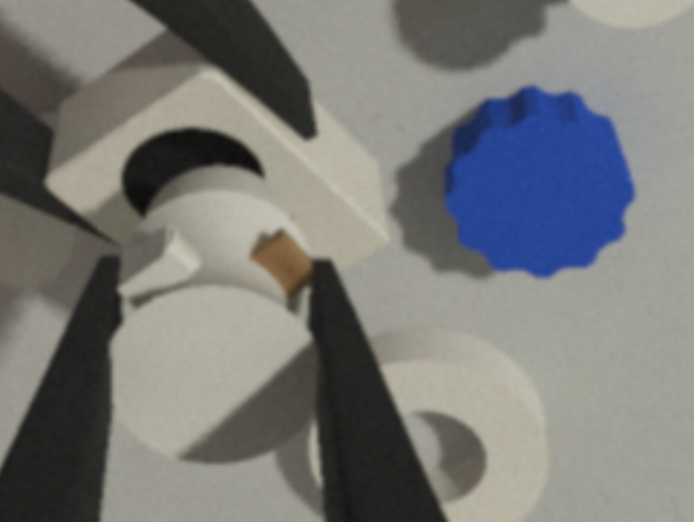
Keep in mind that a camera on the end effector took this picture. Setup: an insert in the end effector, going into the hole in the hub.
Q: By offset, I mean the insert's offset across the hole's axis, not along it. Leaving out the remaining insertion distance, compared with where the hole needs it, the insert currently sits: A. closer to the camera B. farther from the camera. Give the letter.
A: A
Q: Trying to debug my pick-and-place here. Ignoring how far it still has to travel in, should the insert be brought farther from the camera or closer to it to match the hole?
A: Farther
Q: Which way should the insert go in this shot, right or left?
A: It should go left.
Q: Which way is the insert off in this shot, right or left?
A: It's off to the right.
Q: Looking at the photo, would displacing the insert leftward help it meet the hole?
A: Yes
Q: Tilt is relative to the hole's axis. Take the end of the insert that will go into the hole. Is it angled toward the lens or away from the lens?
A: Away from the lens
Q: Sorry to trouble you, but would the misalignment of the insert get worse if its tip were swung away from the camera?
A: Yes
